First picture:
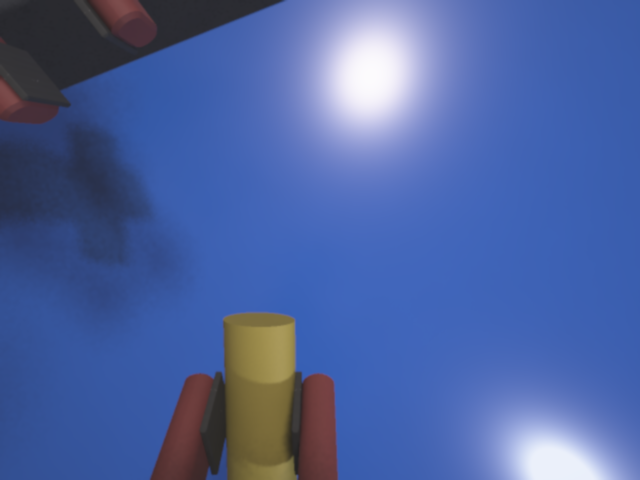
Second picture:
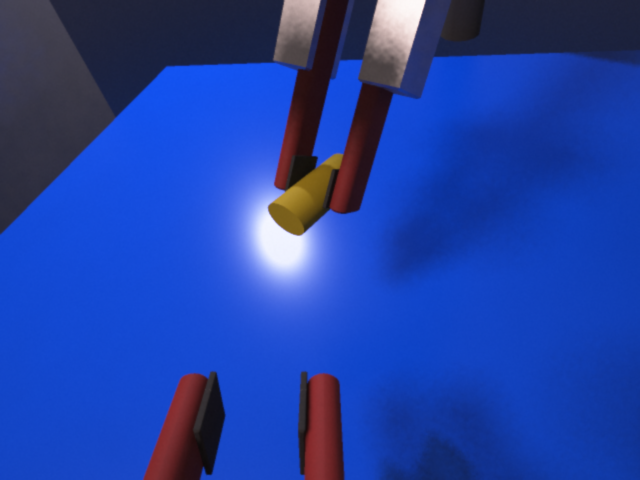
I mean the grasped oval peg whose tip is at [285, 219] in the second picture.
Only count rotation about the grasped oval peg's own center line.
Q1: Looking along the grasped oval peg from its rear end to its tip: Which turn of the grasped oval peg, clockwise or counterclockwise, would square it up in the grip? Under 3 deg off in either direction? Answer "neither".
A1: Clockwise
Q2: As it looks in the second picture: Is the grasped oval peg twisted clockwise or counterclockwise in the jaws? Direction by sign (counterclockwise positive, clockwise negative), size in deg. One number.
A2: -15
